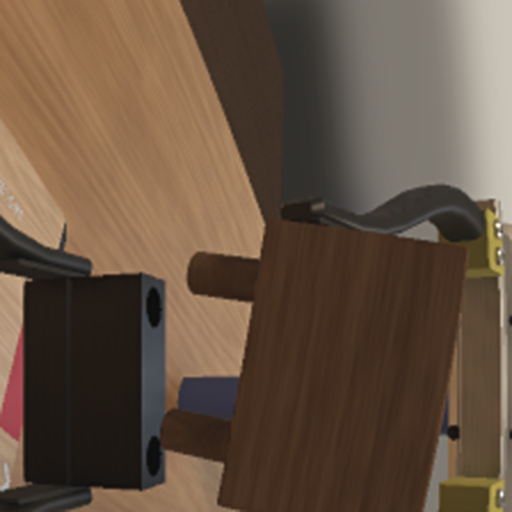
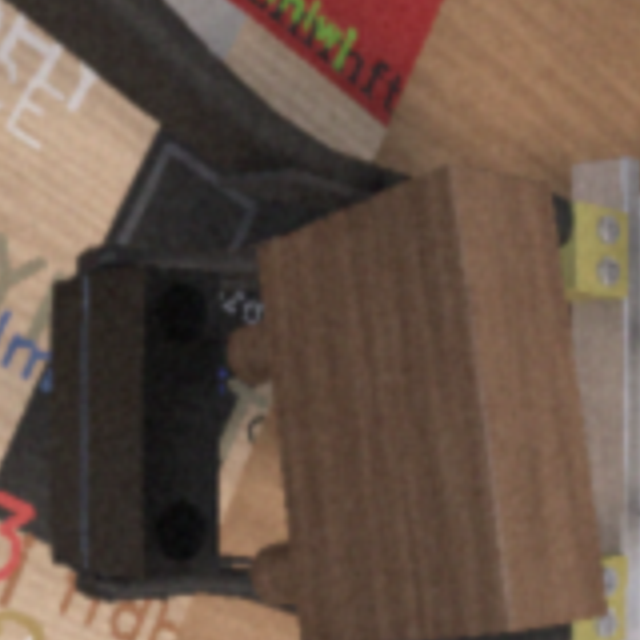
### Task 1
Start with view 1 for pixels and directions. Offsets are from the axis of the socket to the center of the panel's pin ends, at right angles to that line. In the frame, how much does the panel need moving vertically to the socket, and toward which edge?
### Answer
6 mm, toward the bottom edge

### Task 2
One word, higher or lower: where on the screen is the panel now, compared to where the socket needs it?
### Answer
higher

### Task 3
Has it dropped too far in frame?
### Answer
No

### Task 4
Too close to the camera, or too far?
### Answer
Too close.

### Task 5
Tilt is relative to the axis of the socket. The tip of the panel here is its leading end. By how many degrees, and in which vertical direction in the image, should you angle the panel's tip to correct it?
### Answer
10.4° down

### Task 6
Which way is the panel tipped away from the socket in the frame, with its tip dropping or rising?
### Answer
rising
